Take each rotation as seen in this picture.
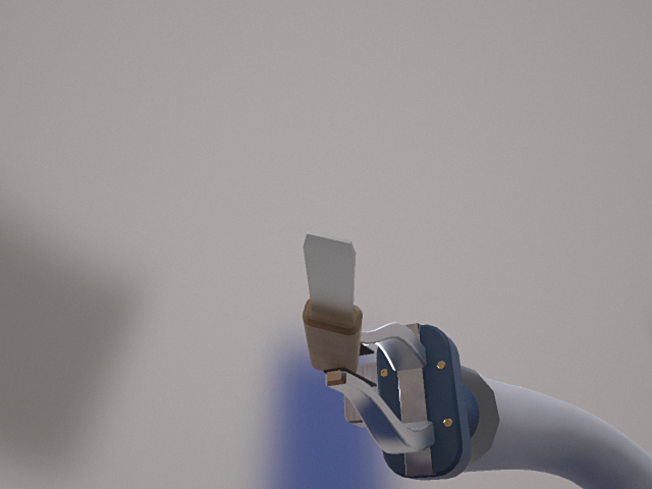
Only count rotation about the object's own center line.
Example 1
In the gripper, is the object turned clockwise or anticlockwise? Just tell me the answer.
clockwise
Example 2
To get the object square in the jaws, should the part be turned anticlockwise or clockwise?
anticlockwise
